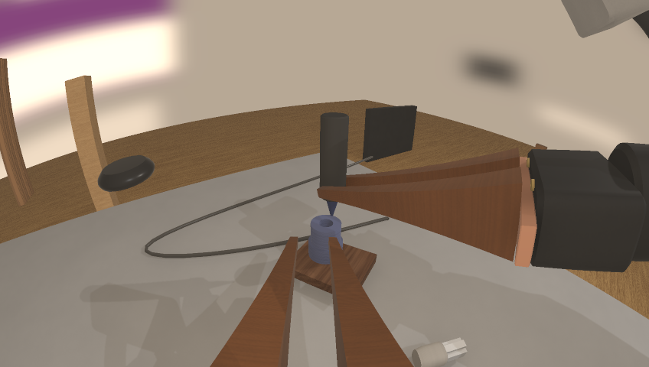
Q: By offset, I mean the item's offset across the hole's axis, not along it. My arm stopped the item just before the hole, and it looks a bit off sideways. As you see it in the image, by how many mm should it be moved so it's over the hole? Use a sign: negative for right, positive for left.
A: +4.1 mm
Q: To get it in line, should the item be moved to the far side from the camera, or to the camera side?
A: To the far side from the camera, 3.2 mm.
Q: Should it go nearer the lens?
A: No
